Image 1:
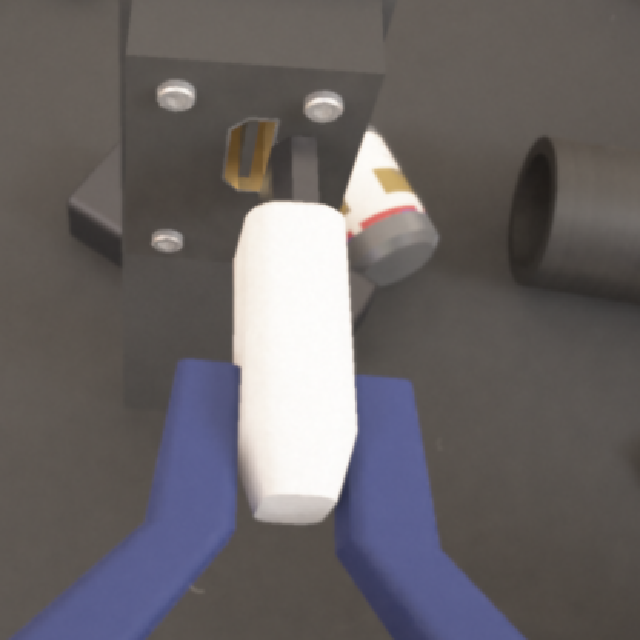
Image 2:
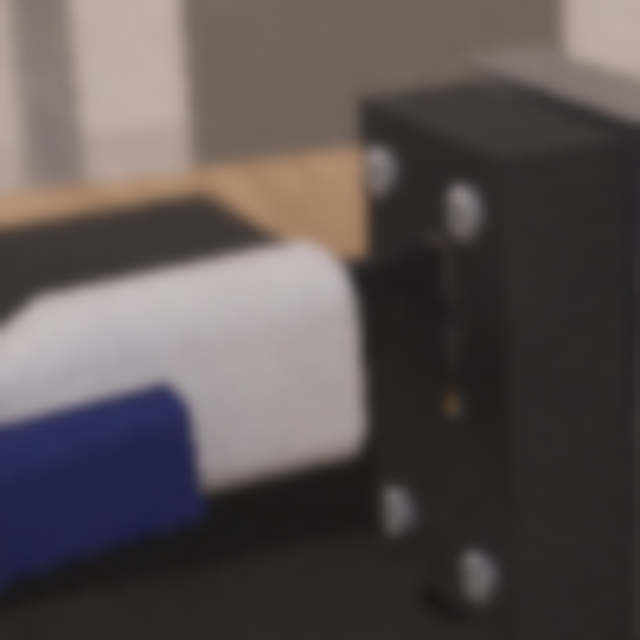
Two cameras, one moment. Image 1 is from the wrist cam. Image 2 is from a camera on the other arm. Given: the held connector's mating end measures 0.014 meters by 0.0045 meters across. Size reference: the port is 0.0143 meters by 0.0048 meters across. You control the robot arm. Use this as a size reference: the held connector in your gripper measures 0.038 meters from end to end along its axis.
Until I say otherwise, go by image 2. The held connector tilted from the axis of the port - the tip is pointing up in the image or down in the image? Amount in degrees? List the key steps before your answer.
Tip at [433, 323]
20 mm back along its center line: [205, 376]
If it were straight, that would be at [201, 366]
The difference has a component of 10.4 px down in the image
At about 12.82 px/mm, that's 10.4 / 12.82 = 0.8 mm
Its tail end leans asin(0.8 / 20) = 2° that way, so its tip points up in the image
=> 2 degrees up

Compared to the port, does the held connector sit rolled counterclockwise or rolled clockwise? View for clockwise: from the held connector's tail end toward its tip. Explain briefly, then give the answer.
Across its tip, its midline runs from [428, 241] to [438, 402]
Matched to the port, that would run from [427, 240] to [439, 403]
So it's rolled about 2° clockwise
=> clockwise

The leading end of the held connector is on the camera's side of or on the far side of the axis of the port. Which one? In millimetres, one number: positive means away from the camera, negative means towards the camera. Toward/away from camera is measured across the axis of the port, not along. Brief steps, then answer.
Image 2: tip at [433, 323], port at [438, 322]
Image 1: tip at [285, 168], port at [248, 156]
Let g be the gap along the axis, d the offset away from image 2's camera, and s the offset downward in image 2
s ≈ 0.0 mm
In image 2 it looks 0.4 mm out along the axis: 0.91 g + 0.4 d = 0.4
In image 1 it looks 4.2 mm across the axis (right is positive): -0.96 d + 0.27 s = 4.2
Solving: g = 2.4 mm, d = -4.4 mm
=> -4.4

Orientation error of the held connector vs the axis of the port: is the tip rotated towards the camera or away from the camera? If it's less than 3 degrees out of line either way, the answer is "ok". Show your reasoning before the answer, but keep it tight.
Tip at [433, 323]
20 mm back along its center line: [205, 376]
If it were straight, that would be at [201, 366]
The difference has a component of 1.7 px towards the camera
At about 3.88 px/mm, that's 1.7 / 3.88 = 0.4 mm
Its tail end leans asin(0.4 / 20) = 1° that way, so its tip points away from the camera
=> ok
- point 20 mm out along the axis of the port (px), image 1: [242, 312]
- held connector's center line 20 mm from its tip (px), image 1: [289, 332]
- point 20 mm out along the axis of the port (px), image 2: [213, 365]
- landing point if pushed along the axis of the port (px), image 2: [459, 318]
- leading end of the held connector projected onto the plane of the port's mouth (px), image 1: [285, 151]

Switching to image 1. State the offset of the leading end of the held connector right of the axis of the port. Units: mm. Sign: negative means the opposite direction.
4.2

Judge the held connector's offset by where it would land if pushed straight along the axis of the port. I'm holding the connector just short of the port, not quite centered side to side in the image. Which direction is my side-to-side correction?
Leftward.
